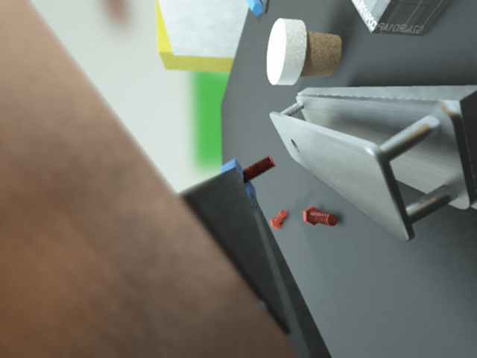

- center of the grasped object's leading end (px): [272, 160]
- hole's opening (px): [295, 145]
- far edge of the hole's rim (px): [293, 146]
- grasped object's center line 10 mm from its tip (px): [257, 169]
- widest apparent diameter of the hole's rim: 16 px
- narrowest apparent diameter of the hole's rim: 3 px
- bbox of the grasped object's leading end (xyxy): [269, 154, 276, 166]
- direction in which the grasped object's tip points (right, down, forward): [0.85, -0.48, -0.22]
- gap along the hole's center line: 0.0139 m
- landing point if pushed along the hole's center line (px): [294, 147]
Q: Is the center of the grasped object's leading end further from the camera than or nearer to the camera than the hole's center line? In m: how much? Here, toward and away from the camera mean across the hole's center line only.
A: Unclear from this view: probably between 0.0010 m nearer and 0.0100 m further. A closer look or another angle would help.
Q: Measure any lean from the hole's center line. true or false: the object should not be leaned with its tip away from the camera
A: false
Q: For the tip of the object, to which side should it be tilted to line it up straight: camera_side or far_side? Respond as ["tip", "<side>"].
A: ["tip", "far_side"]
